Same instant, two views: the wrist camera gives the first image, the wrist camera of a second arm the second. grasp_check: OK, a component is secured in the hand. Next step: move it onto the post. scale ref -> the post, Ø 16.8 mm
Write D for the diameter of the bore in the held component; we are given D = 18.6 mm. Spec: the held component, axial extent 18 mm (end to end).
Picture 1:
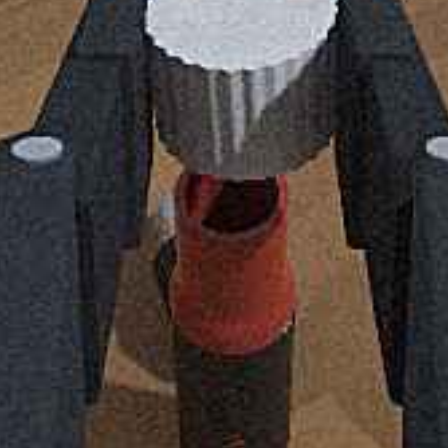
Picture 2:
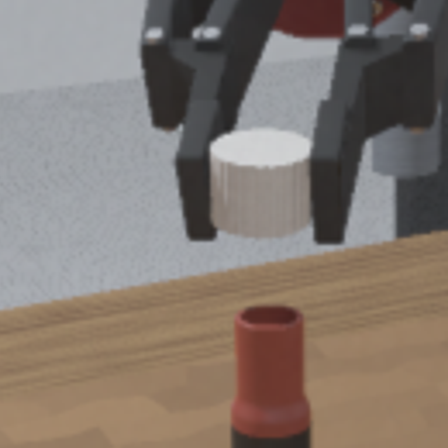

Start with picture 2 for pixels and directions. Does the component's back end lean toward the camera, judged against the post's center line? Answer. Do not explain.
Yes
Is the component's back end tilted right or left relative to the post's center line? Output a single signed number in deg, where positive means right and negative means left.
+2
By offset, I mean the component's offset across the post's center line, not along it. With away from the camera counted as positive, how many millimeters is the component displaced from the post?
5.1 mm
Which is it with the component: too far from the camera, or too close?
Too far from the camera, 5.1 mm.
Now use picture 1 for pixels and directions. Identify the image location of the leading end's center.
(247, 115)
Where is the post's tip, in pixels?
(231, 193)
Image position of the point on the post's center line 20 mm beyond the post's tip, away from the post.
(230, 102)
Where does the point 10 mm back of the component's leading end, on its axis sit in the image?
(243, 56)
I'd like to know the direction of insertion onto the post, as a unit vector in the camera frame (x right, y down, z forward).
[0.00, 0.71, 0.71]
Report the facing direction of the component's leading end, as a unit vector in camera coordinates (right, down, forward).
[0.05, 0.79, 0.60]
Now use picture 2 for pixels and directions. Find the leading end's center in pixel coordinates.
(261, 217)
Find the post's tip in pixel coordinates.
(269, 315)
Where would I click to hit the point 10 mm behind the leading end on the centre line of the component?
(261, 178)
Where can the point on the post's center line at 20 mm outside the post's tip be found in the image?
(267, 236)
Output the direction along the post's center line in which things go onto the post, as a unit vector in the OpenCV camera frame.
[0.05, 0.93, 0.36]
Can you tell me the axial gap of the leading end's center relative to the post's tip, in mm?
23.0
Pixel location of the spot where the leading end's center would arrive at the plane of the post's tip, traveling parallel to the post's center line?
(262, 308)
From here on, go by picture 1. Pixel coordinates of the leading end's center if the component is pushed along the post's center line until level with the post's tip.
(247, 220)
